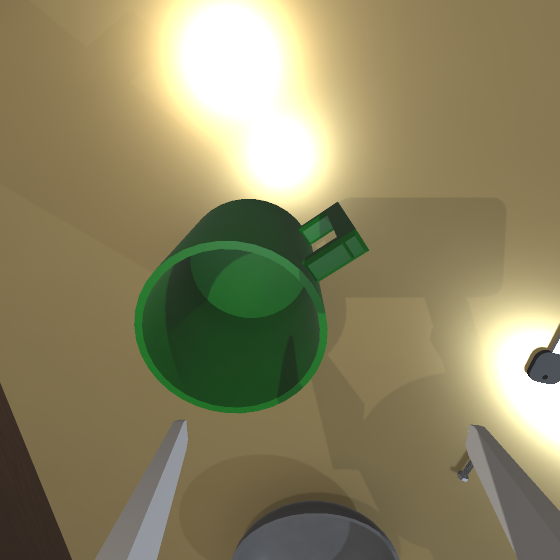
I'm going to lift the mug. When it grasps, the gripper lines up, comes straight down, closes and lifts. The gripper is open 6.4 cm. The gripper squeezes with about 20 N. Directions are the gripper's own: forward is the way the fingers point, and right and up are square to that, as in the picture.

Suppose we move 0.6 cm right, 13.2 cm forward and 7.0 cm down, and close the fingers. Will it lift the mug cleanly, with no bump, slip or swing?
No
